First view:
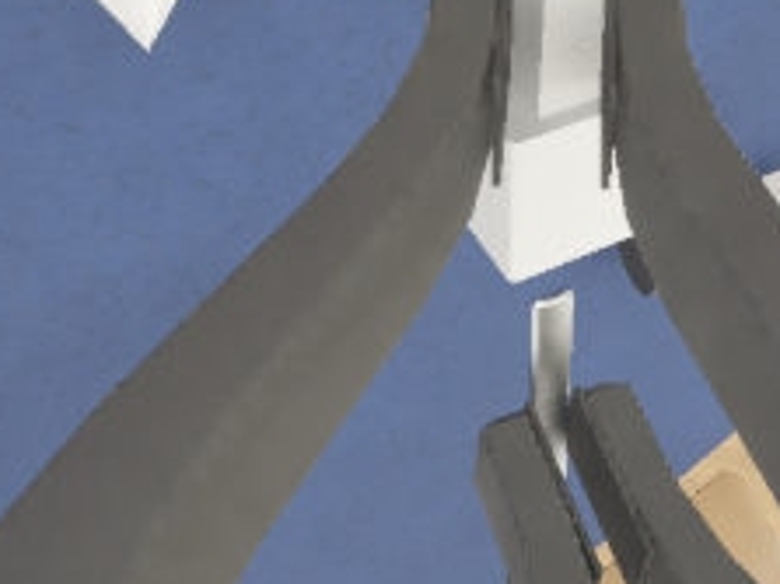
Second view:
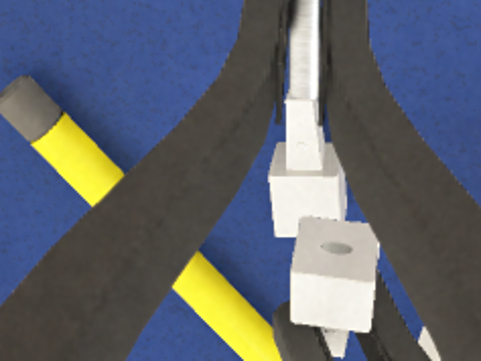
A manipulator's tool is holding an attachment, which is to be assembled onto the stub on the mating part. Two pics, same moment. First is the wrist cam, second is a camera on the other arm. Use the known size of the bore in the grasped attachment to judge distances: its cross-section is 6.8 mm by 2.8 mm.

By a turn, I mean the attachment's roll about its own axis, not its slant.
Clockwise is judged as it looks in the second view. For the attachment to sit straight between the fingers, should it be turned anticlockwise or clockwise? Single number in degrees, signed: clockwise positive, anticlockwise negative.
-31
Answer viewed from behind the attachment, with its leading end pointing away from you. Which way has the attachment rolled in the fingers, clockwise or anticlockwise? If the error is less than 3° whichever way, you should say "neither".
Anticlockwise
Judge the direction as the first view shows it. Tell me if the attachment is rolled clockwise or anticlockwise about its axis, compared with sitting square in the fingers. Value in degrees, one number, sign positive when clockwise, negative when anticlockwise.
-31
